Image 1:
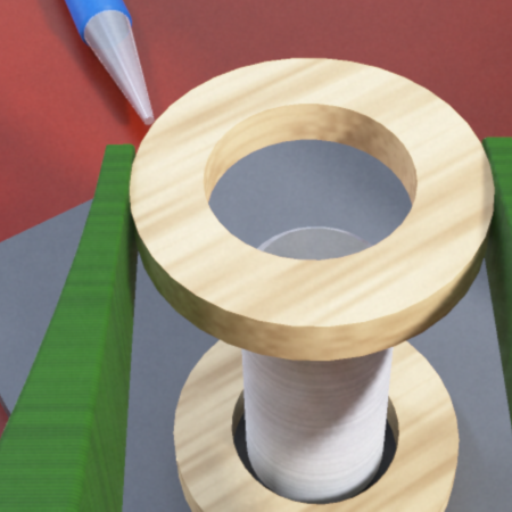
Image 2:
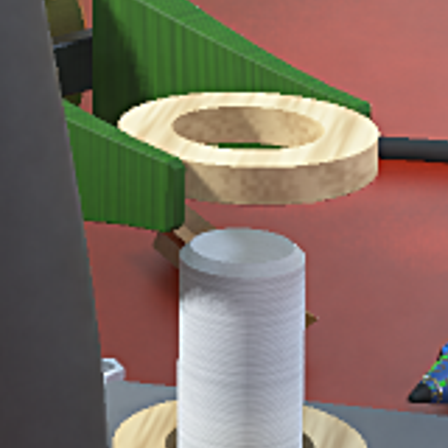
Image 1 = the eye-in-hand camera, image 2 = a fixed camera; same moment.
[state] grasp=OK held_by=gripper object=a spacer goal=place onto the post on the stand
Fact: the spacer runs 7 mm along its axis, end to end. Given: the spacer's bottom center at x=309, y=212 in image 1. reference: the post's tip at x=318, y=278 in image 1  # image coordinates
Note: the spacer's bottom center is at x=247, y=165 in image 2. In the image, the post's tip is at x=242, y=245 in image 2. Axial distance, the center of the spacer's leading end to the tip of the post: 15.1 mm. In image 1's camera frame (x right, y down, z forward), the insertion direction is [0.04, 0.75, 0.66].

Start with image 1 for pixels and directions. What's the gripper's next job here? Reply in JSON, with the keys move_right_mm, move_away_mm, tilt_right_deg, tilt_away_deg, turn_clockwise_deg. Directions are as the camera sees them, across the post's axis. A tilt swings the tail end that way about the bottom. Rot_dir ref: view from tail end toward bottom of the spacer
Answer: {"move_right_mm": 1.4, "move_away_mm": 0.6, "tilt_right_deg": 0, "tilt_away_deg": 0, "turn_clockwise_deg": 0}

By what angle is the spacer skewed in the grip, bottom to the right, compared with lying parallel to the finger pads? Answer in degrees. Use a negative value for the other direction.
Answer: 0
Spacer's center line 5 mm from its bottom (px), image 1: x=309, y=187
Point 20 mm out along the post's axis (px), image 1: x=320, y=185
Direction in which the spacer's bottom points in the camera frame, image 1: [0.05, 0.75, 0.66]
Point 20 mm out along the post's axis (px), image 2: x=244, y=141
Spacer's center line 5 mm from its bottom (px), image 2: x=247, y=139
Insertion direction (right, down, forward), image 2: [0.01, 0.98, 0.17]
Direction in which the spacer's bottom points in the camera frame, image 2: [0.00, 0.99, 0.17]
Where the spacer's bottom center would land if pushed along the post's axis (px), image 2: x=245, y=243
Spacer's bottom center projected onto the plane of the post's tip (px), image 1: x=308, y=281
